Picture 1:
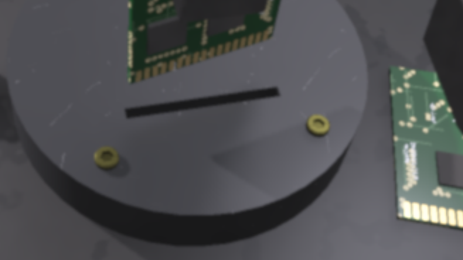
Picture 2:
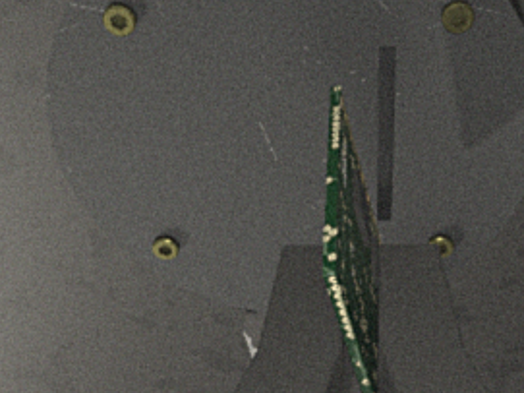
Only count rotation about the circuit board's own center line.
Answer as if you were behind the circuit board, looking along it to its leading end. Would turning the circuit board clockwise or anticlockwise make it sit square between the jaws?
clockwise

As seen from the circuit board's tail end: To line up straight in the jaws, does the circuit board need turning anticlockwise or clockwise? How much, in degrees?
11.9 degrees clockwise
